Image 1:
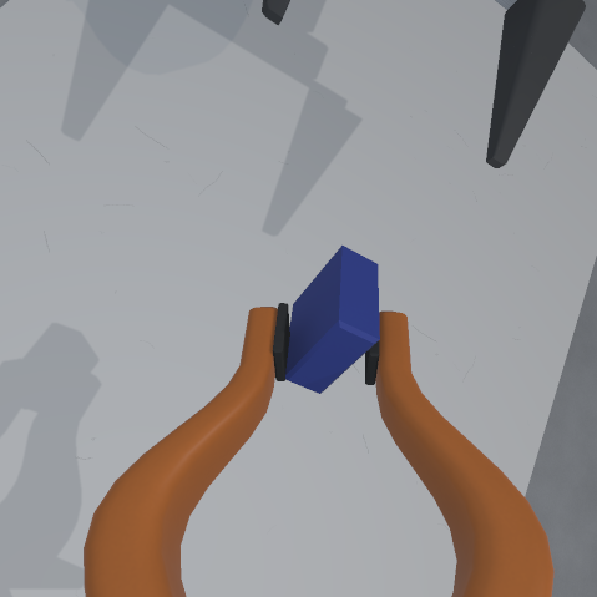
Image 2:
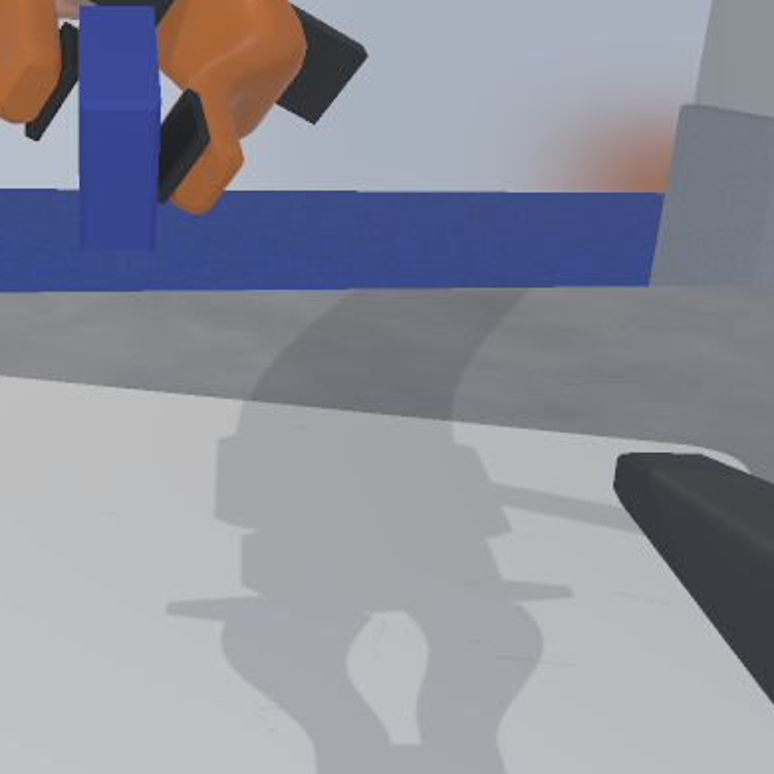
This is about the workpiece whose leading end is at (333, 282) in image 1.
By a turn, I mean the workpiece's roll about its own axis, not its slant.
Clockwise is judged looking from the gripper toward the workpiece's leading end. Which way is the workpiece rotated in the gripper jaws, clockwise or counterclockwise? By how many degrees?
31° clockwise
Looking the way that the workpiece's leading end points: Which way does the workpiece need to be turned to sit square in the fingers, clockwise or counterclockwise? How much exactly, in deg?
31° counterclockwise
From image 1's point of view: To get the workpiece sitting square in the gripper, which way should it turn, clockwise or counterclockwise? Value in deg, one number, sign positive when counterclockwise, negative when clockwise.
31
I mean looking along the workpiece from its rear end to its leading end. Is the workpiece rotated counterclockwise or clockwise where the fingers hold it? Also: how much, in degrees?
31° clockwise
